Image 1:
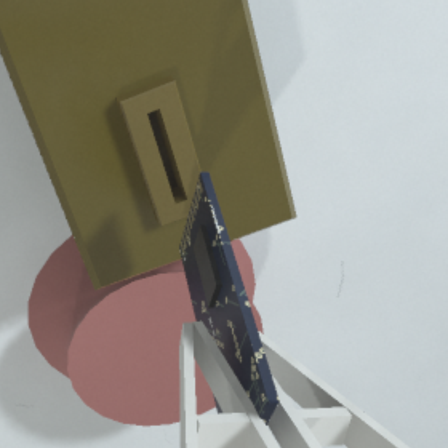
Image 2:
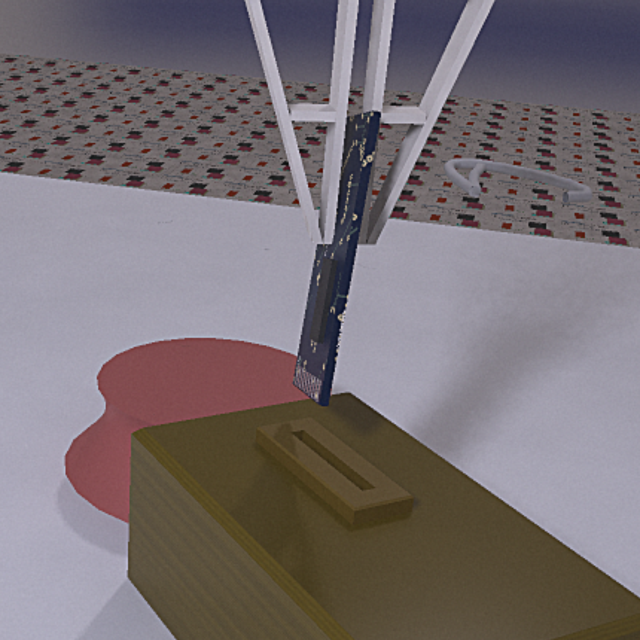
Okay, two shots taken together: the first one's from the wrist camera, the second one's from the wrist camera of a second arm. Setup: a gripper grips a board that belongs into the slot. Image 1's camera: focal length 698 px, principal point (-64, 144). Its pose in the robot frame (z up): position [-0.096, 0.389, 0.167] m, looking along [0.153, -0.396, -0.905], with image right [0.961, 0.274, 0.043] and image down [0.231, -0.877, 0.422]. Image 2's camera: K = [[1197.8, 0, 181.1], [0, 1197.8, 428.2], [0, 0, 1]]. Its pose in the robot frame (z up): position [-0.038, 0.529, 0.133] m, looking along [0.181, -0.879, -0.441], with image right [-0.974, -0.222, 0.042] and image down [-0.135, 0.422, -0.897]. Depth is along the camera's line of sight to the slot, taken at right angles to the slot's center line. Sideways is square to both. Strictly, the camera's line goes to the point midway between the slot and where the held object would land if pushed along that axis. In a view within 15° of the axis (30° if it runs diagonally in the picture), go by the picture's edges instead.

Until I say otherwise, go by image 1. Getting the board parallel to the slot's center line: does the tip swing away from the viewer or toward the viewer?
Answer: Away

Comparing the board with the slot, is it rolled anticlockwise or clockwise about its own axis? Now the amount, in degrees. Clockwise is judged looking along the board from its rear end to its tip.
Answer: Clockwise, 21 deg

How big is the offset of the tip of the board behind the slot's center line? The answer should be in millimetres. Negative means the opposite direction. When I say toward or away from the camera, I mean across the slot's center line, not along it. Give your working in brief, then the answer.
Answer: Image 1: tip at (192, 211), slot at (167, 158)
Image 2: tip at (309, 395), slot at (331, 459)
Let g be the gap along the axis, d the offset away from image 1's camera, and s the offset to the right in image 1
s ≈ -2.5 mm
In image 1 it looks 11.7 mm out along the axis: 0.55 g + 0.84 d + 0.01 s = 11.7
In image 2 it looks 10.8 mm out along the axis: 0.89 g + 0.28 d - 0.36 s = 10.8
Solving: g = 8.5 mm, d = 8.4 mm
Answer: 8.4

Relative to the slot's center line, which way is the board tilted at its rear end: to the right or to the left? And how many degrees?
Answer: Left, 15 deg
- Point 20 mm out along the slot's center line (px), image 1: (204, 205)
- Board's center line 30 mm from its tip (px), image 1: (226, 335)
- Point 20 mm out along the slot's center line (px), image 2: (343, 353)
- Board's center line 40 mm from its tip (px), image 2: (349, 167)
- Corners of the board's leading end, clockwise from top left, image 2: (292, 384), (300, 385), (328, 407), (318, 405)
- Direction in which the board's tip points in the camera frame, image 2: [-0.16, 0.97, 0.18]
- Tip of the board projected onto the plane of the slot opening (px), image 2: (305, 437)
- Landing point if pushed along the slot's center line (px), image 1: (178, 191)

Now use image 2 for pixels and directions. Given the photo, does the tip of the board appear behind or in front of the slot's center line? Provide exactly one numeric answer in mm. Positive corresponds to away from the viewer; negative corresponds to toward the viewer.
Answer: 7.3

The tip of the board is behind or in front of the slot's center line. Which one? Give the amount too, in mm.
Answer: Behind, 7.3 mm
